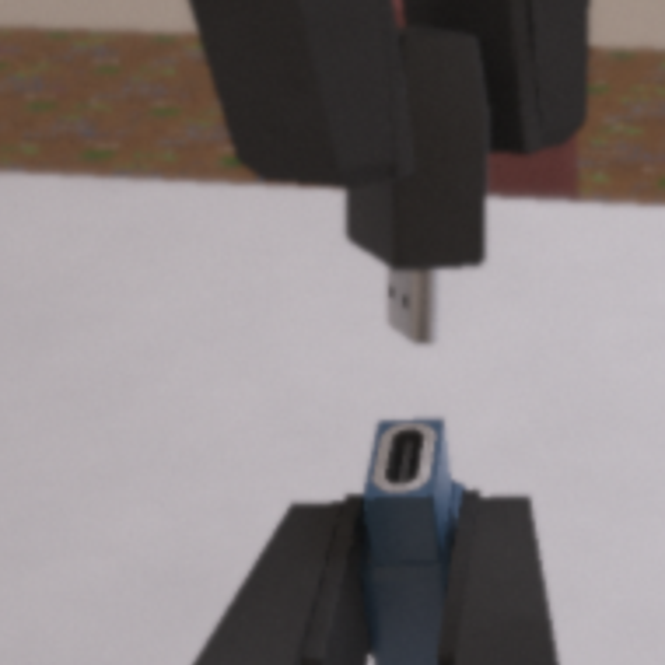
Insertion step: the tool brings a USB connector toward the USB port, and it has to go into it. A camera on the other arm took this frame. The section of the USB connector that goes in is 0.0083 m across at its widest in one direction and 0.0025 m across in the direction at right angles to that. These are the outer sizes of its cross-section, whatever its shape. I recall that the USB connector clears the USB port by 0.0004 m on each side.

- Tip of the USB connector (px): (412,334)
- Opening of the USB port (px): (404,456)
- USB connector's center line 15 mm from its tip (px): (413,158)
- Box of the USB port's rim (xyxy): [384, 429, 424, 485]
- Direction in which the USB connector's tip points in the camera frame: [-0.05, 0.97, 0.25]
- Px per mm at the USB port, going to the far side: 6.1
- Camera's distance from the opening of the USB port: 15.8 cm
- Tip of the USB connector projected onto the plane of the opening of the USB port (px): (434,515)
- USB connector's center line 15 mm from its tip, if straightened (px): (393,176)

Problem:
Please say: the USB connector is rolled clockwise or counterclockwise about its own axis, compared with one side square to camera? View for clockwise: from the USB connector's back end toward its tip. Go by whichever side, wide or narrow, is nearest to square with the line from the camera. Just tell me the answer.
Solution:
Counterclockwise

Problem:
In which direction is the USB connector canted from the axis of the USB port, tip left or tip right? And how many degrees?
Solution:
7° left

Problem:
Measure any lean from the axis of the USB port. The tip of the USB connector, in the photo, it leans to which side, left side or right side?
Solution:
left

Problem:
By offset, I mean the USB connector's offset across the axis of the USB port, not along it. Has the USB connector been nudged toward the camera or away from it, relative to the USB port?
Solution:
Toward it

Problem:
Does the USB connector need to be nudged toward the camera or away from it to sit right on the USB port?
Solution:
Away from it

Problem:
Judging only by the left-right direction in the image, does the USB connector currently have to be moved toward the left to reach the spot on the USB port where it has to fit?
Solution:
Yes

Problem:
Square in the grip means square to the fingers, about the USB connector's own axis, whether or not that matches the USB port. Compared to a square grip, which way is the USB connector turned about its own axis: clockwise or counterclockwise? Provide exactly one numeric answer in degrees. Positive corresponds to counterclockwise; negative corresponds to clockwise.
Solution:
-18

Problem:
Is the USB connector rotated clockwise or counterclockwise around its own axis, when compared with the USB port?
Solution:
Counterclockwise

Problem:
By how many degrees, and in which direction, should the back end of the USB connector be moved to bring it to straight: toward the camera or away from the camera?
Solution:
18°, toward the camera

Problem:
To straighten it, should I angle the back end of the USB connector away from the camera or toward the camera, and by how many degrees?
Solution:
Toward the camera, 18 degrees
